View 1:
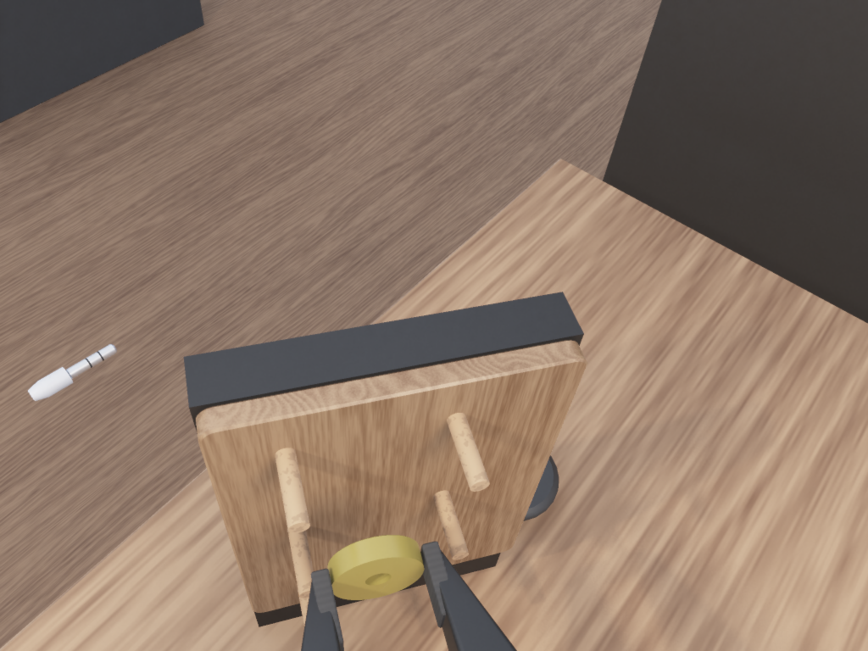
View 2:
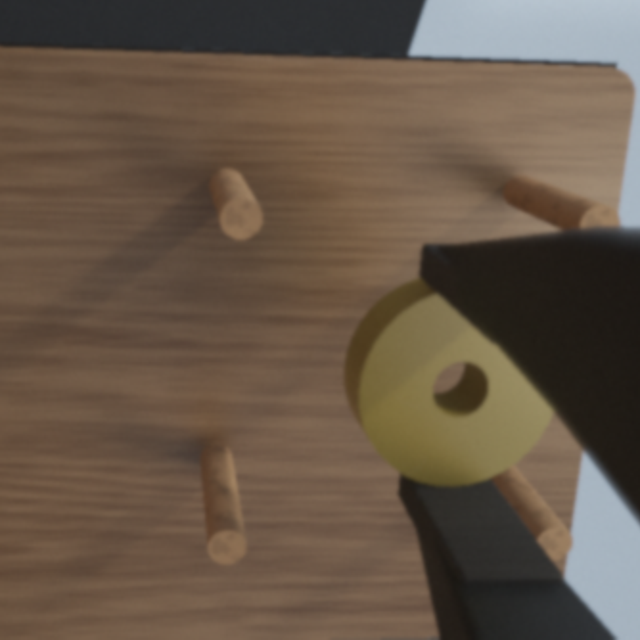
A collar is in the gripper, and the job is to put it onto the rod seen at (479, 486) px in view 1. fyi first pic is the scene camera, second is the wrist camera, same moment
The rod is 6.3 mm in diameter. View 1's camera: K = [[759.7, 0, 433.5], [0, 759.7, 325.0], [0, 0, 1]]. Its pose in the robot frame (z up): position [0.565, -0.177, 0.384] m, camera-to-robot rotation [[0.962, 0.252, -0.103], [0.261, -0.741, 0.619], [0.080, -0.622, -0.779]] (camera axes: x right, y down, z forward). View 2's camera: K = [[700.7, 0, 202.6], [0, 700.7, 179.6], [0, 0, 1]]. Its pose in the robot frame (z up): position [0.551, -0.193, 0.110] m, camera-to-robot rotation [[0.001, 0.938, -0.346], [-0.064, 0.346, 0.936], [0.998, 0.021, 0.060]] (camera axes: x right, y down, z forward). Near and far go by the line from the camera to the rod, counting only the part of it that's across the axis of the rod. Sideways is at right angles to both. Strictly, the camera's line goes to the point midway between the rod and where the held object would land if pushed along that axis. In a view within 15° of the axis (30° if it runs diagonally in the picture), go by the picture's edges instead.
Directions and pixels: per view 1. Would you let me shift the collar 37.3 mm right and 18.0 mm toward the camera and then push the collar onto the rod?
No. Tilt the collar's tail end 3 deg away from the camera, pivoting on its leading end. Then make that move, and push it straight on.
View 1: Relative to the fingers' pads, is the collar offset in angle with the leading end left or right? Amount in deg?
right, 3 deg
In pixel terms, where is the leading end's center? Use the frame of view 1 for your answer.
(373, 556)
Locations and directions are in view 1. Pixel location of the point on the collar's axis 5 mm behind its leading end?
(376, 572)
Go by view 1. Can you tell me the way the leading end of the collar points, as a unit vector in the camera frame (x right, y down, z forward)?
[-0.24, -0.74, 0.63]
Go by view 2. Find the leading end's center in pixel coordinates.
(438, 367)
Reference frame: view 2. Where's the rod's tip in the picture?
(554, 544)
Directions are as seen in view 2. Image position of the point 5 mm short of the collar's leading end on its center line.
(453, 382)
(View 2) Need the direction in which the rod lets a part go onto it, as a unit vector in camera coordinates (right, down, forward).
[-0.06, -0.19, 0.98]
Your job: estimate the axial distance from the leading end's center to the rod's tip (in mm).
4.1 mm
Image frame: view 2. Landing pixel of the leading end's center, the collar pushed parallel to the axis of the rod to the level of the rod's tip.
(427, 355)
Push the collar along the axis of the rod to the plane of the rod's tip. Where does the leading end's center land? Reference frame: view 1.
(370, 544)
